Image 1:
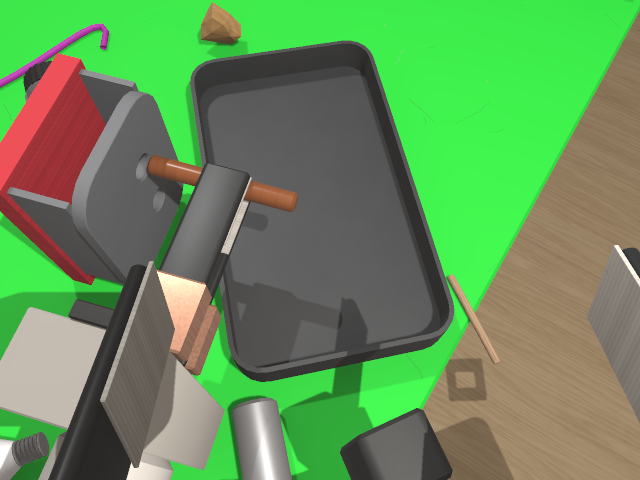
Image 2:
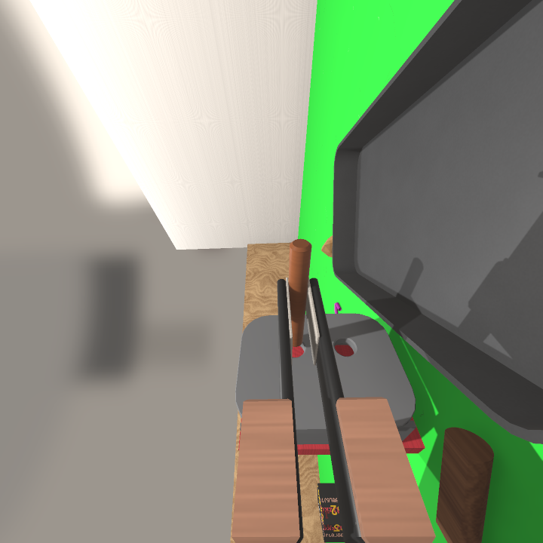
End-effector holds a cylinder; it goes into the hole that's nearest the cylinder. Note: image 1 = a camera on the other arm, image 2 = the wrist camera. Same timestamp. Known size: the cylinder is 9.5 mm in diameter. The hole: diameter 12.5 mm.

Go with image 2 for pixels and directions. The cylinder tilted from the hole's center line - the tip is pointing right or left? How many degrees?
left, 1°
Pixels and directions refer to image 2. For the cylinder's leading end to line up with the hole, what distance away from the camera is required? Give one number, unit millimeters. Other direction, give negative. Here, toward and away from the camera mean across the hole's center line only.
-2.9
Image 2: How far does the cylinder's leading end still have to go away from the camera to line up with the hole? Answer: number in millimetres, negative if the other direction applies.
-2.9
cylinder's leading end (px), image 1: (150, 164)
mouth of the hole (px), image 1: (143, 167)
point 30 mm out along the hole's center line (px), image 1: (203, 183)
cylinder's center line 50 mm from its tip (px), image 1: (251, 191)
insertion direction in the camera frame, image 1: [-0.96, -0.26, 0.09]
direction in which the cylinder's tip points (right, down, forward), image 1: [-0.96, -0.26, 0.08]
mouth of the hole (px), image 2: (294, 347)
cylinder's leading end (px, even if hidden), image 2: (294, 341)
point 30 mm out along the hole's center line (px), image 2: (295, 315)
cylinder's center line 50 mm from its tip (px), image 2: (298, 281)
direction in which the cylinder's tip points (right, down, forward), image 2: [0.03, 0.77, 0.64]
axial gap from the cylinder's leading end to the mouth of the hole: 2.3 mm
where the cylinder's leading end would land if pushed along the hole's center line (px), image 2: (294, 343)
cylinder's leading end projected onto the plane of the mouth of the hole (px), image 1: (146, 162)
